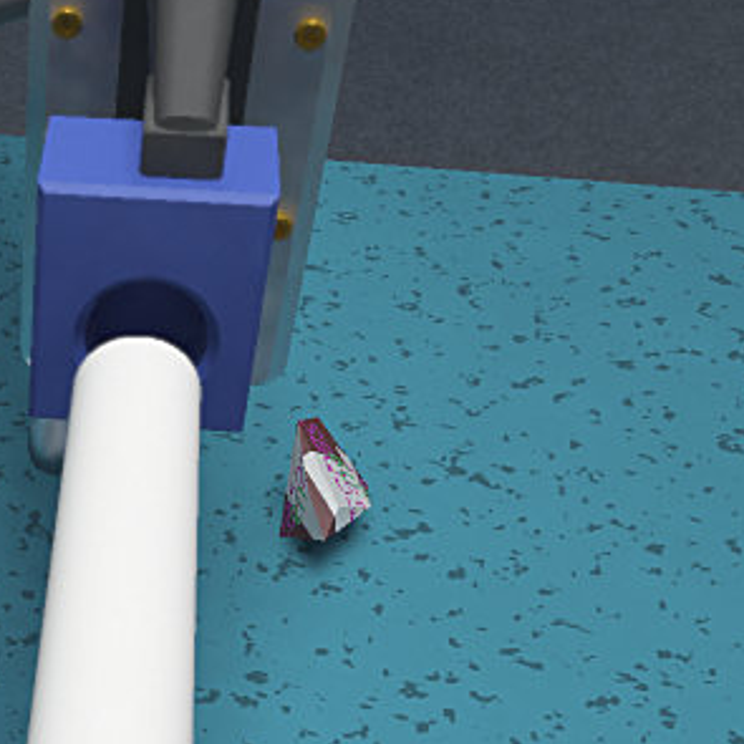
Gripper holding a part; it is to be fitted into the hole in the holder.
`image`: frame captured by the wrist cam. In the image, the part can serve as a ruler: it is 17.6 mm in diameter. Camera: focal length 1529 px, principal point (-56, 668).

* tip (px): (136, 392)
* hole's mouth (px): (145, 342)
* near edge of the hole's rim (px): (149, 286)
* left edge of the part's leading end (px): (73, 389)
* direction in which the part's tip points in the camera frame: [0.13, -0.68, 0.72]
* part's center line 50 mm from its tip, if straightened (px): (118, 630)
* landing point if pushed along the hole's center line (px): (139, 352)
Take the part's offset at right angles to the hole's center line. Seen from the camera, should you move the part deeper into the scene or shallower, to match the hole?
Shallower
